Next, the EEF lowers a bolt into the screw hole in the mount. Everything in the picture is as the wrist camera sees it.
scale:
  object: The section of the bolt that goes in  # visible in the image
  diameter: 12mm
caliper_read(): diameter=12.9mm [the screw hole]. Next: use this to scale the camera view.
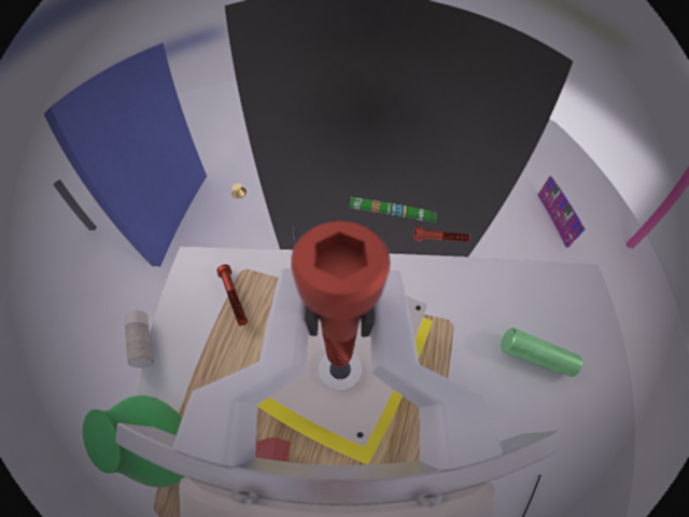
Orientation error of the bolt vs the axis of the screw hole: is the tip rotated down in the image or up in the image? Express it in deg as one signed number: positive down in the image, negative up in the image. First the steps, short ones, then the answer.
Tip at (339, 354)
50 mm back along its center line: (339, 312)
If it were straight, that would be at (340, 318)
The difference has a component of 5.9 px up in the image
At about 3.43 px/mm, that's 5.9 / 3.43 = 1.7 mm
Its top leans asin(1.7 / 50) = 2° that way, so its tip points down in the image
So: 2
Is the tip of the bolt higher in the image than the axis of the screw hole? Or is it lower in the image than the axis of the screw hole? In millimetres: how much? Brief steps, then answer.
Tip at (339, 354), screw hole at (340, 369)
Gap along the axis ≈ 34.5 mm
Pushed straight in, it lands at (339, 365)
Its miss has a component of 3.3 px up in the image
Scale that way ≈ 1.64 px/mm
Offset = 3.3 / 1.64 = 2.0 mm
So: Higher, 2.0 mm
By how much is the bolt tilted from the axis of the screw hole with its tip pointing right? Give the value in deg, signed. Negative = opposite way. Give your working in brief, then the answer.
Tip at (339, 354)
50 mm back along its center line: (339, 312)
If it were straight, that would be at (340, 318)
The difference has a component of 0.5 px left
At about 3.69 px/mm, that's 0.5 / 3.69 = 0.1 mm
Its top leans asin(0.1 / 50) = 0° that way
So: 0
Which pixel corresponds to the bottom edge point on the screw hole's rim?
(340, 379)
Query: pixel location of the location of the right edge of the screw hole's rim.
(351, 369)
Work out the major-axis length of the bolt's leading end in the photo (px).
25 px
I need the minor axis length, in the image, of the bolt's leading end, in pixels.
24 px
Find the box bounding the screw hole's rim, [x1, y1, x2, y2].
[329, 358, 351, 379]
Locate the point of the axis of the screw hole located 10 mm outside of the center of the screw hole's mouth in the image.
(340, 366)
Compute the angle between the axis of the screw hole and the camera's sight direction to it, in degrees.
8°
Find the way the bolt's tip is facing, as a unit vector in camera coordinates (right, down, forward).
[-0.02, 0.58, 0.81]
